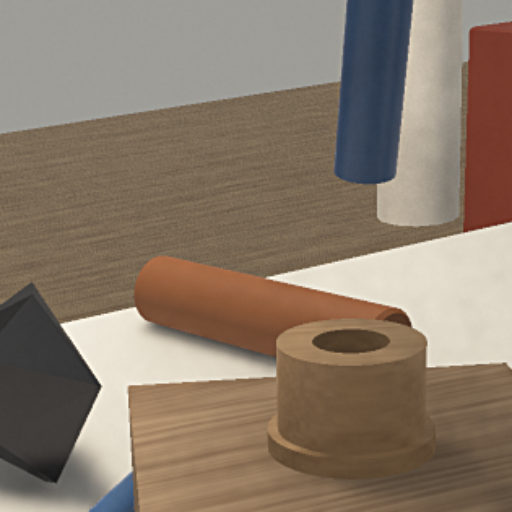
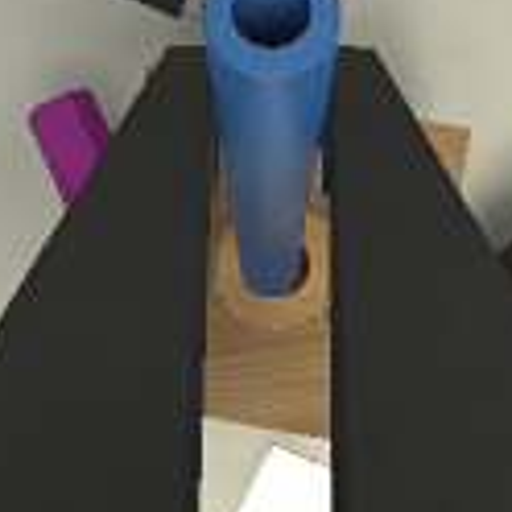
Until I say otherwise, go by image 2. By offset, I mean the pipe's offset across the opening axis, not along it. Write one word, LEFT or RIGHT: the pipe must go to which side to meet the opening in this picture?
RIGHT
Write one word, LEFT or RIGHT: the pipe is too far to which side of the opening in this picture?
LEFT
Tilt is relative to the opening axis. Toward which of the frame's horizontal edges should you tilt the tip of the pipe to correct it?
Toward the top edge
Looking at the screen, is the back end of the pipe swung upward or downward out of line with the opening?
upward
